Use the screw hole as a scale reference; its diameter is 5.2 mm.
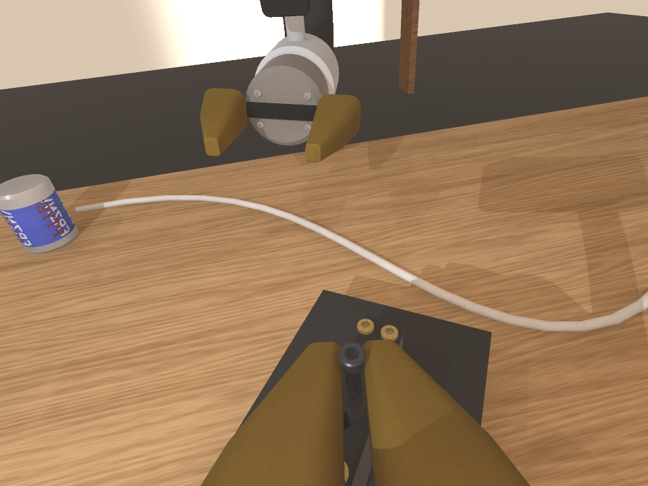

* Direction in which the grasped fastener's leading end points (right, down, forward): [0.08, 0.75, 0.66]
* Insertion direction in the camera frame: [0.08, 0.80, 0.59]
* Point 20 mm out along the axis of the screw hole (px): (339, 378)
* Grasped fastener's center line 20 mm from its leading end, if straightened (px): (353, 370)
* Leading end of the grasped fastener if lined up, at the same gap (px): (342, 416)
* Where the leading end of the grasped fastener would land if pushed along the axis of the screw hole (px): (355, 417)
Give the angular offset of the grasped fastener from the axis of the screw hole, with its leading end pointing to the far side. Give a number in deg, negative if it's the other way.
+5
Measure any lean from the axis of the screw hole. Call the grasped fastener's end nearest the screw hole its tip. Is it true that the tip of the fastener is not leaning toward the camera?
Yes
